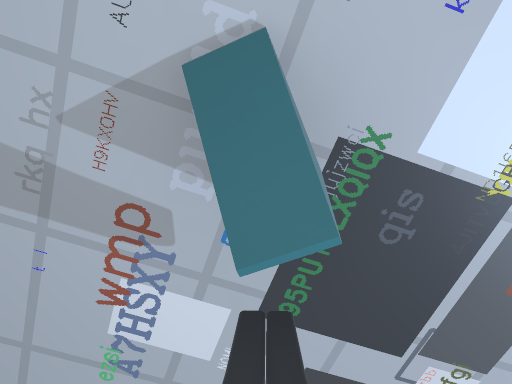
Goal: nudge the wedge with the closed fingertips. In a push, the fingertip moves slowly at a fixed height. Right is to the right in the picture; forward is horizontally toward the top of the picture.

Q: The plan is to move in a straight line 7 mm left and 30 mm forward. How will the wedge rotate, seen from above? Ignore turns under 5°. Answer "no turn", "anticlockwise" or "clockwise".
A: clockwise

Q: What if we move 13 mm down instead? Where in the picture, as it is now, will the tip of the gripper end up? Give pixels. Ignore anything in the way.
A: (266, 297)

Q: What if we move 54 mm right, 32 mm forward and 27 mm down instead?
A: (448, 183)

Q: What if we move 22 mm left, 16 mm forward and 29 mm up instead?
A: (152, 374)

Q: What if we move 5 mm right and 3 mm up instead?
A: (282, 337)

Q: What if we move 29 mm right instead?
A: (370, 331)

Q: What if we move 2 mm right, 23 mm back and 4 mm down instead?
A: (271, 375)
